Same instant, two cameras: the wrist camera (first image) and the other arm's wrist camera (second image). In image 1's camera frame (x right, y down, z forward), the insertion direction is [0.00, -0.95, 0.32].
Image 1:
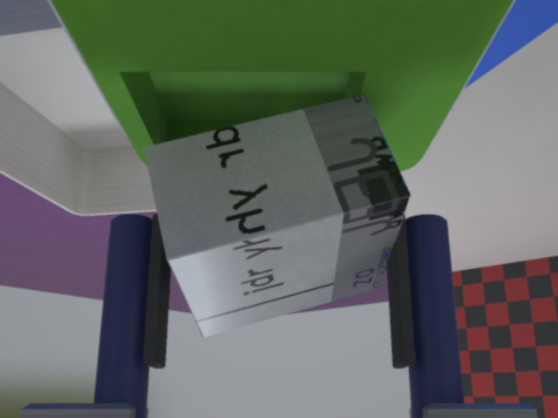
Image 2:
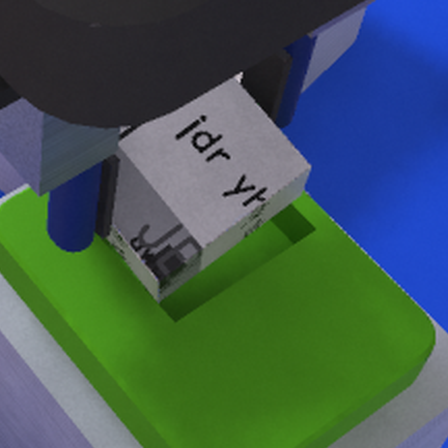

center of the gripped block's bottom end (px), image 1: (262, 179)
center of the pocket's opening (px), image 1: (248, 127)
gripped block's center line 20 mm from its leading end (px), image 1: (287, 258)
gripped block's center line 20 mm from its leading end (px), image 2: (174, 156)
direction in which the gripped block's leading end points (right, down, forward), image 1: [-0.27, -0.84, 0.48]
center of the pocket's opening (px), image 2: (187, 210)
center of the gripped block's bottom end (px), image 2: (173, 180)
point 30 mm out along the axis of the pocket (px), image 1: (246, 258)
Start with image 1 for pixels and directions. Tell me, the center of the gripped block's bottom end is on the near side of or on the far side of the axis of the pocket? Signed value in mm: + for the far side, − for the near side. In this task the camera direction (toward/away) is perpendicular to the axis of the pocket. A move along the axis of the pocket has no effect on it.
3.7
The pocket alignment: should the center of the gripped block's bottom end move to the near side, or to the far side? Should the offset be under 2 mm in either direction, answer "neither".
near side
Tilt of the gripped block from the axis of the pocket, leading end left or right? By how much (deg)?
left, 15 degrees
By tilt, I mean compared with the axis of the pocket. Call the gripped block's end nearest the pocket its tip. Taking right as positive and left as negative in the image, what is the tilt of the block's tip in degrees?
-15°
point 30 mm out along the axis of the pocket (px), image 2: (203, 139)
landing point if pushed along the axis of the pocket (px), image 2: (168, 205)
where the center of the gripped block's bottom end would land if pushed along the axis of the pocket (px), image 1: (262, 134)
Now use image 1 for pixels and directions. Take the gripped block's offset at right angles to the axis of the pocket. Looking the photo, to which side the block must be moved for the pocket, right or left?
Left
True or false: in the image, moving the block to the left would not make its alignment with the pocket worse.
True
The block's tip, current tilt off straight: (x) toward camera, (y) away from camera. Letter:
y
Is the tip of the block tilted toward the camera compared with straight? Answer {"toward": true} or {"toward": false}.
{"toward": false}
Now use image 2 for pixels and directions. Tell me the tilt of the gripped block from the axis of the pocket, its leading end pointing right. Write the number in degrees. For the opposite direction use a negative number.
2
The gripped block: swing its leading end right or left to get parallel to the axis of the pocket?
left
